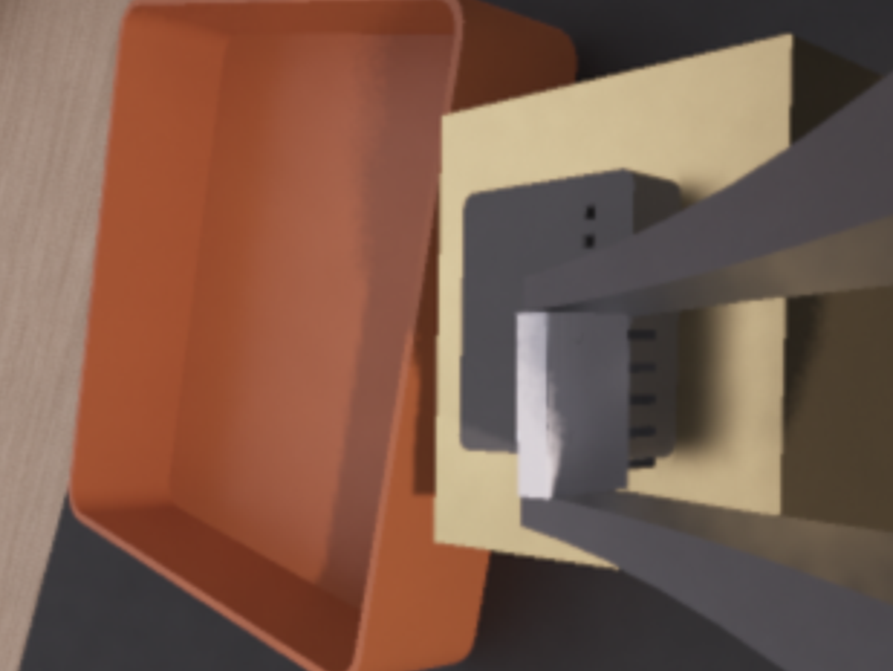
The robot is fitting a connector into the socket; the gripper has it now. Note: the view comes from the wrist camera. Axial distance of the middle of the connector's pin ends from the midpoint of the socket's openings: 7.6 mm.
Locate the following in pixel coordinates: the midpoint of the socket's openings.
(588, 270)
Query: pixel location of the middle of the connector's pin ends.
(651, 399)
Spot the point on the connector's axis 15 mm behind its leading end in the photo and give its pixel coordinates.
(592, 402)
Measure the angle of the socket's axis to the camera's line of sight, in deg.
39.8
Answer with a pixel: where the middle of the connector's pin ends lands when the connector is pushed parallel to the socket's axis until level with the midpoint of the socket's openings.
(679, 399)
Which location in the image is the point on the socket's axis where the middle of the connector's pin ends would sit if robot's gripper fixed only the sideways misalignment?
(559, 266)
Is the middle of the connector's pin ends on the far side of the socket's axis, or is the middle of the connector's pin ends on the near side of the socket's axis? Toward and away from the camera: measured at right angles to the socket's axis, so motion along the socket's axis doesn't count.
Near side
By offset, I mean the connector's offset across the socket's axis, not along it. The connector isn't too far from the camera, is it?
No, it isn't.
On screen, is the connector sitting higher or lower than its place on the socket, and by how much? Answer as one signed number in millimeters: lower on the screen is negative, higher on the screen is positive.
-20.5 mm
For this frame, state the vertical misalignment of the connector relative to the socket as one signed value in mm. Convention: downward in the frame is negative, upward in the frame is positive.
-20.5 mm
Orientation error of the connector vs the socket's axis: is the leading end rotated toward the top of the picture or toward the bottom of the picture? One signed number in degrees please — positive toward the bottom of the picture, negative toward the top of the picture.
-2.6
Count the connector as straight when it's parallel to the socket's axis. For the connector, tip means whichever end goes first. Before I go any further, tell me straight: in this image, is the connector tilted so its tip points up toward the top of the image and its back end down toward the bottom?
Yes
